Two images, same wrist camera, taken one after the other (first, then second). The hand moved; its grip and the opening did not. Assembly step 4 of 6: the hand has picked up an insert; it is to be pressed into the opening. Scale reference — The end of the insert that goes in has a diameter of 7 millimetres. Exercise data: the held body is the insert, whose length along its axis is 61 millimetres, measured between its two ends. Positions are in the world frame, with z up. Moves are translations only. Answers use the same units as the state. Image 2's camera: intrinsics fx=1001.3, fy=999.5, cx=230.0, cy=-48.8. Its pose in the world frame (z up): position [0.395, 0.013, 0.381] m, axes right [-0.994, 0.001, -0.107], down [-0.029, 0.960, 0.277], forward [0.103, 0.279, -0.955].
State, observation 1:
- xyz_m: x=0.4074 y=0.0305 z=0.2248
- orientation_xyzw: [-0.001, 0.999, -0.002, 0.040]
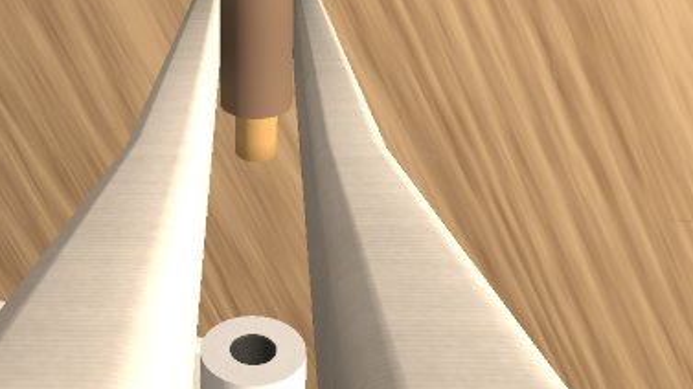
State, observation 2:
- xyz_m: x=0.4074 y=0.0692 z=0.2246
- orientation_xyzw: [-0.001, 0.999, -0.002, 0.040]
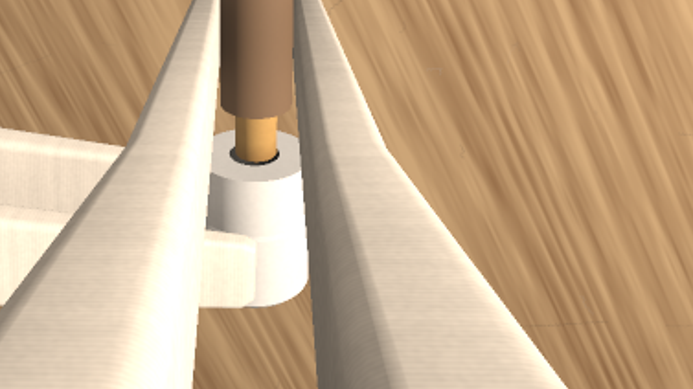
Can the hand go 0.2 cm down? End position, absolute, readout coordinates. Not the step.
x=0.4074 y=0.0692 z=0.2226
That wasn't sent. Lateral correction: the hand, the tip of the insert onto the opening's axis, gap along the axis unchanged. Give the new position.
x=0.4076 y=0.0692 z=0.2247
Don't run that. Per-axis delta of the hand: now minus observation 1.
x=0.0000 y=0.0387 z=-0.0002
